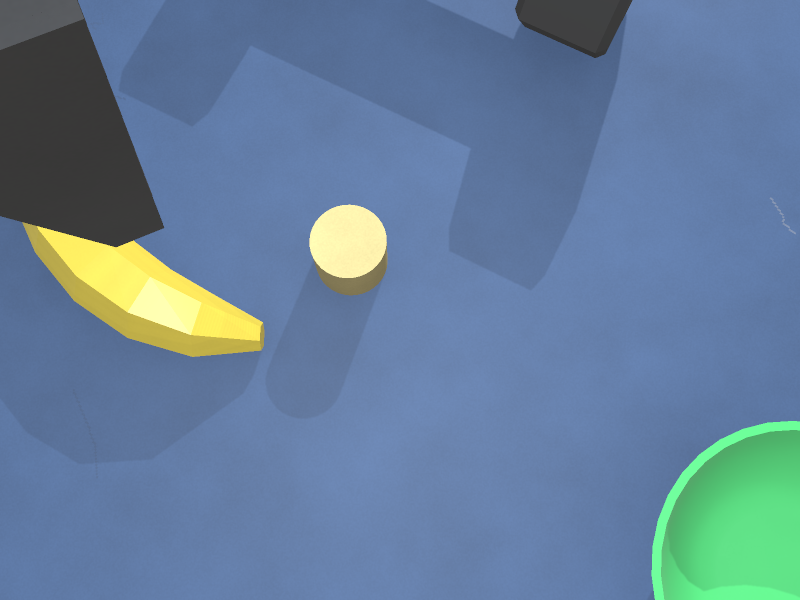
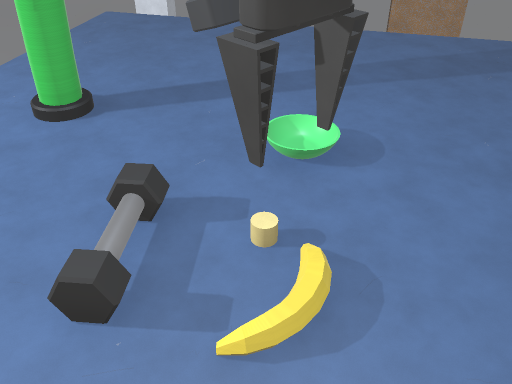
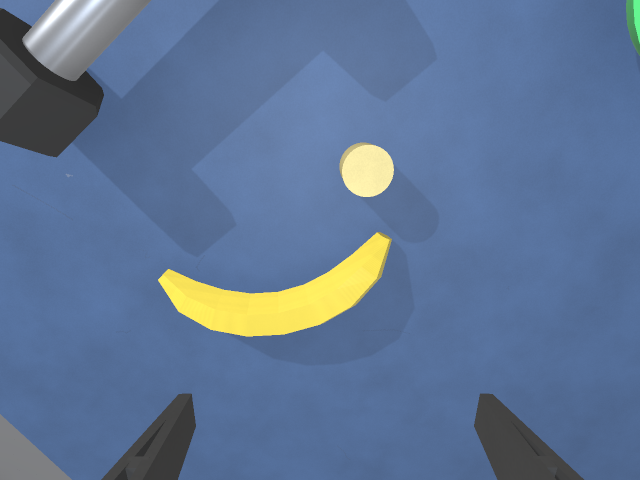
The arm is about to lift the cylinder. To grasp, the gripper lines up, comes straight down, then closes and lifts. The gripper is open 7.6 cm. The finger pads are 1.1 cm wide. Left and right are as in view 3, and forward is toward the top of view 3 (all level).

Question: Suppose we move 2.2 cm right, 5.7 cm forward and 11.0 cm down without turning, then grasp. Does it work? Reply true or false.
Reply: false

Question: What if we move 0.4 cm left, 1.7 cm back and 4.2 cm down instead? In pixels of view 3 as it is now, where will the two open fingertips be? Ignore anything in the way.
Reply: (224, 361) and (414, 362)

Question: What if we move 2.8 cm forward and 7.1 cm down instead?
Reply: (241, 232) and (415, 233)

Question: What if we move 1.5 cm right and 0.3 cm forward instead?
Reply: (249, 401) and (534, 401)

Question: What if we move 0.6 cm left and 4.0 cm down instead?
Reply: (212, 327) and (413, 327)

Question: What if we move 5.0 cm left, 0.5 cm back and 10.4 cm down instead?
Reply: (167, 271) and (304, 272)

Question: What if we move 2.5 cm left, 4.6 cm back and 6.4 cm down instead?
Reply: (197, 383) and (354, 383)

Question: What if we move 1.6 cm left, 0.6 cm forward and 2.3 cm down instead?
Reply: (167, 339) and (401, 339)
